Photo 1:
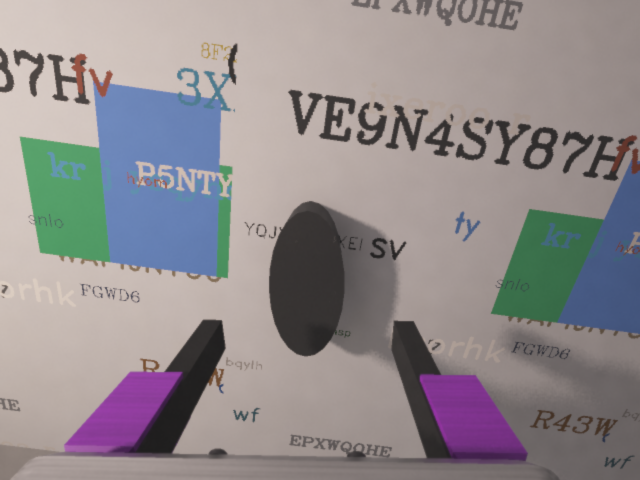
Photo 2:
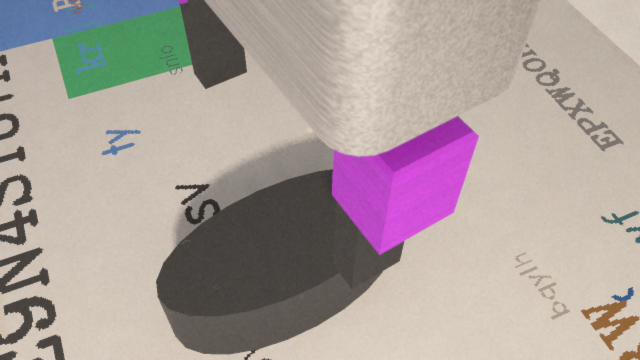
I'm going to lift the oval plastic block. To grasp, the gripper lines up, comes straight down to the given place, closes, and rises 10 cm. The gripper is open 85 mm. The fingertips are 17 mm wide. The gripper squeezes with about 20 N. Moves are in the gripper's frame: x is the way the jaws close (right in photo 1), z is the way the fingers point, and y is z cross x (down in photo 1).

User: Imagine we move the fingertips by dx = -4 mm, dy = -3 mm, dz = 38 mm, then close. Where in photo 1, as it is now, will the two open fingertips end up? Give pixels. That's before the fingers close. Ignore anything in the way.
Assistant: (238, 292) and (372, 293)

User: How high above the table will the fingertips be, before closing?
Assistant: 38 mm

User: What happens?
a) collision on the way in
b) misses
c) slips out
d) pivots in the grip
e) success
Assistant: b

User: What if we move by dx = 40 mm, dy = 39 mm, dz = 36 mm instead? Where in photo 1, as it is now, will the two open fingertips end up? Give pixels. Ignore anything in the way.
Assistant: (309, 350) and (436, 351)

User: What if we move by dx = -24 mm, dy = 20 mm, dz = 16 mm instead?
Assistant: (197, 344) and (342, 346)

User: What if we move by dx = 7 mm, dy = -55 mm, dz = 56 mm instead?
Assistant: (256, 206) and (389, 205)

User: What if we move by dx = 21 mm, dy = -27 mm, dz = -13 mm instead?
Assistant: (254, 299) and (452, 299)

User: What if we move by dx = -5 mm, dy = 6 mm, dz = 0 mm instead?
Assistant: (216, 343) and (381, 345)

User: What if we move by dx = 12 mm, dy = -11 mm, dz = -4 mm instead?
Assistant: (243, 319) and (421, 319)

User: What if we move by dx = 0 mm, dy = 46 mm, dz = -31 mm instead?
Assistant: (211, 463) and (400, 466)

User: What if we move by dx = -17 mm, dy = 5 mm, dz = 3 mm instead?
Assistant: (194, 338) and (356, 339)
